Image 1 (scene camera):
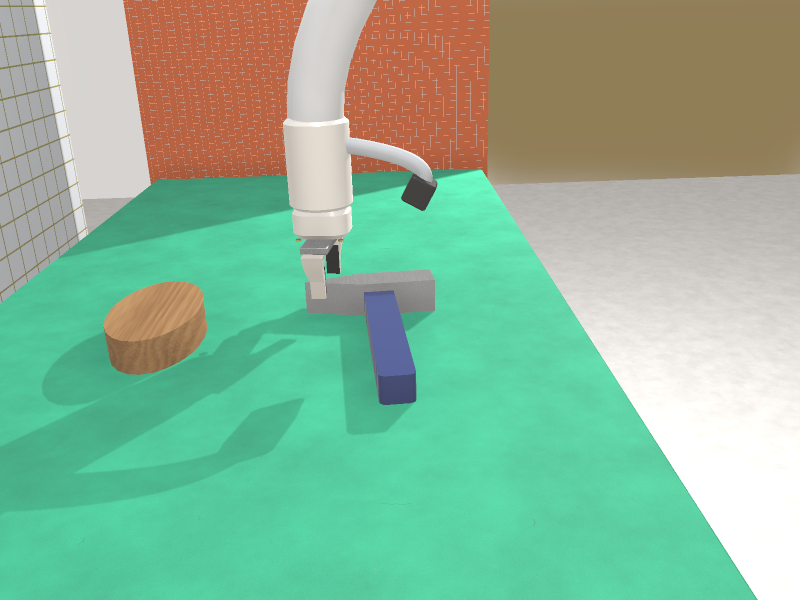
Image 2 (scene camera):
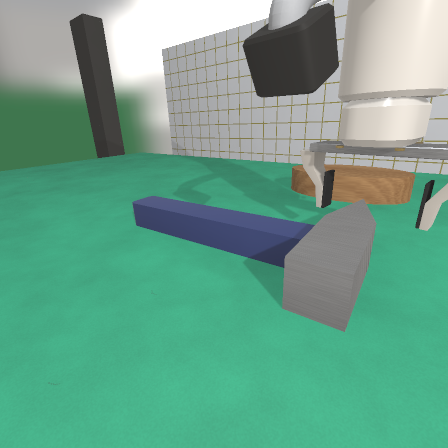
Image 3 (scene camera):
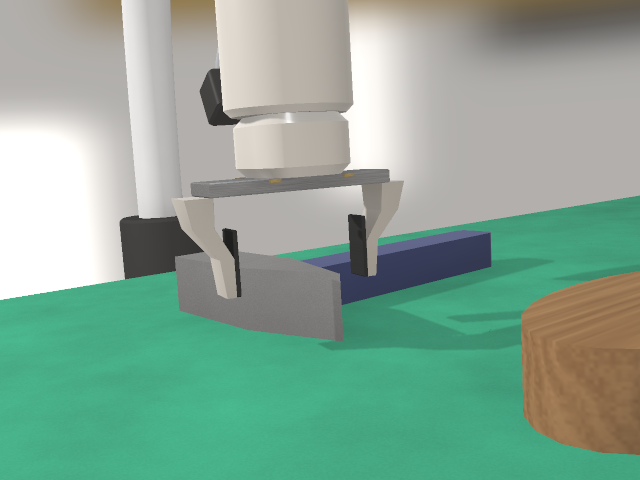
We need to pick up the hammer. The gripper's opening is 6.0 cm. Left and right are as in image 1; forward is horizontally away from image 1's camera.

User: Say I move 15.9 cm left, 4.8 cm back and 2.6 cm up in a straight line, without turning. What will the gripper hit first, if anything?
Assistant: Nothing
